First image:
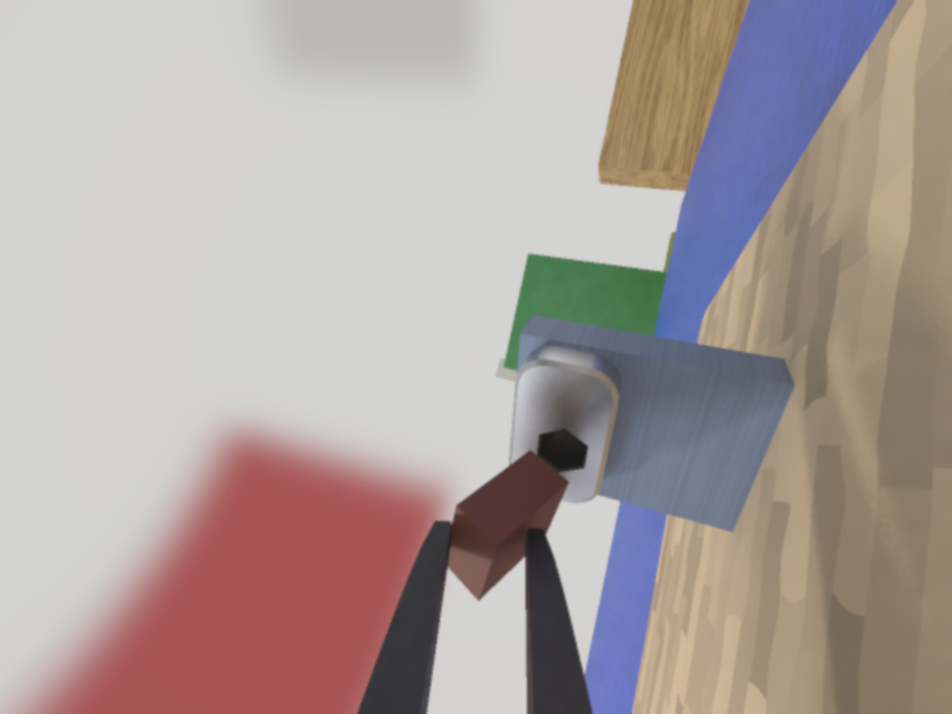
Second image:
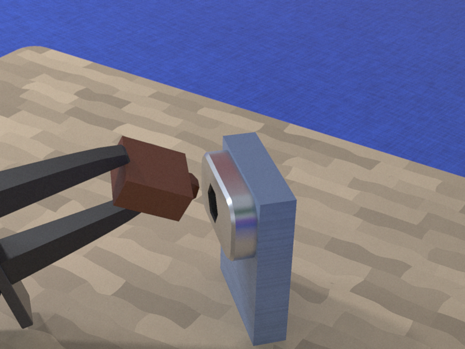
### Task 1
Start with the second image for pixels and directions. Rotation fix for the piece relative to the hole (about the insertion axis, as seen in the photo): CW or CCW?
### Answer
CCW
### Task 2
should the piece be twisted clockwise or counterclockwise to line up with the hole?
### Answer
counterclockwise
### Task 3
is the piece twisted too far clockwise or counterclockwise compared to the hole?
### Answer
clockwise
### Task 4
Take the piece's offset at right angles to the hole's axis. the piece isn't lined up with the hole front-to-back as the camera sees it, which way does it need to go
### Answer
forward, toward the camera
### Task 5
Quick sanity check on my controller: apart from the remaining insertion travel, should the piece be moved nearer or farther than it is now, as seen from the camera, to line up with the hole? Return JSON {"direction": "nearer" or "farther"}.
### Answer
{"direction": "nearer"}
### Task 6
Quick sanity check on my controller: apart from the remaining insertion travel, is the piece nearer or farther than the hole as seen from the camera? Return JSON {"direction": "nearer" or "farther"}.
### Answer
{"direction": "farther"}
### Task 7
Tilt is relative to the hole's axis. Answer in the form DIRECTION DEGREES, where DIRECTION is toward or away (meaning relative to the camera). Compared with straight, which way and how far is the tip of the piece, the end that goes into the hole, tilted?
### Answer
away 13
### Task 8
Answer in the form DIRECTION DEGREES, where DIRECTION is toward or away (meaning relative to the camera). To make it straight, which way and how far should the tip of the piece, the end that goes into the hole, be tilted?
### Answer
toward 13
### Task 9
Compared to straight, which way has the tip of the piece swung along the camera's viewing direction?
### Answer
Away from the camera
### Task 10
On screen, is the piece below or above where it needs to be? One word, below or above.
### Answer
above
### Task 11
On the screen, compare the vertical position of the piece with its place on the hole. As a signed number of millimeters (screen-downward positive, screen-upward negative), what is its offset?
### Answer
-7.3 mm
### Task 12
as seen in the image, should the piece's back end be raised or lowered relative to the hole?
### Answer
it should be lowered.
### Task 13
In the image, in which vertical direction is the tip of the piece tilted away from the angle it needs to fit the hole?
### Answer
Down
